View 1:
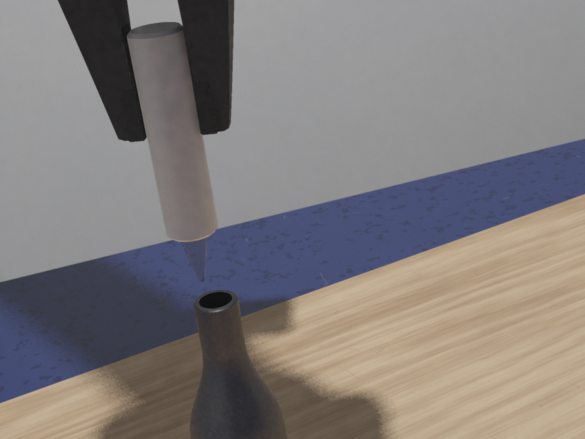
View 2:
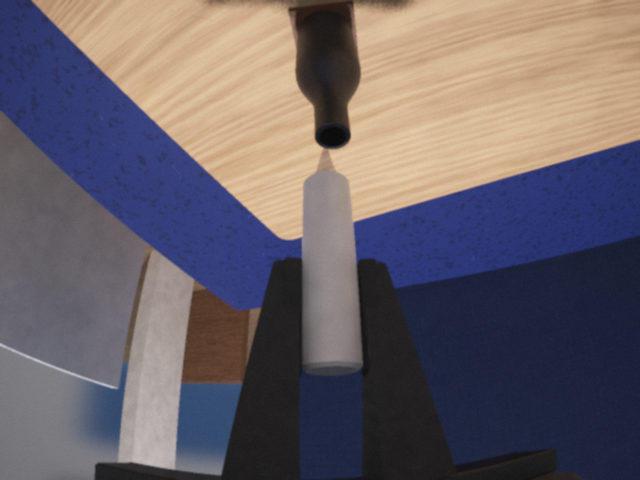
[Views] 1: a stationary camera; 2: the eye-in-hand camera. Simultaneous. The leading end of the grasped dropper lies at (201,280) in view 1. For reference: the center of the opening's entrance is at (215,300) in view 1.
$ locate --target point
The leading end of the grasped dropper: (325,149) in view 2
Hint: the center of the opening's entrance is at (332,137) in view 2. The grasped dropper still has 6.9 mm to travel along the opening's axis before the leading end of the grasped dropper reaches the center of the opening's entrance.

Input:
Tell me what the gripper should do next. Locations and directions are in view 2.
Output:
Shift the grasped dropper 3.0 mm to the right. Then guide it straight in.
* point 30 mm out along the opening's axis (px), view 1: (199,208)
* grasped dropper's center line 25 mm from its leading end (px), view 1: (187,203)
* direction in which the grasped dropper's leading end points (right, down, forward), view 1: [0.12, 0.90, 0.41]
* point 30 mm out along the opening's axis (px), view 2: (337,200)
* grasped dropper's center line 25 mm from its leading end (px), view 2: (327,206)
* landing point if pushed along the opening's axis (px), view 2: (324,137)
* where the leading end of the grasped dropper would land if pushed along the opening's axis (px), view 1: (205,301)
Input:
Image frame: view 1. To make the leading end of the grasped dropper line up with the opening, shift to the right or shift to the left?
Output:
right
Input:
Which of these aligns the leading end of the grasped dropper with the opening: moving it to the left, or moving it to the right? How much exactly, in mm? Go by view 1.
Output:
3.0 mm right
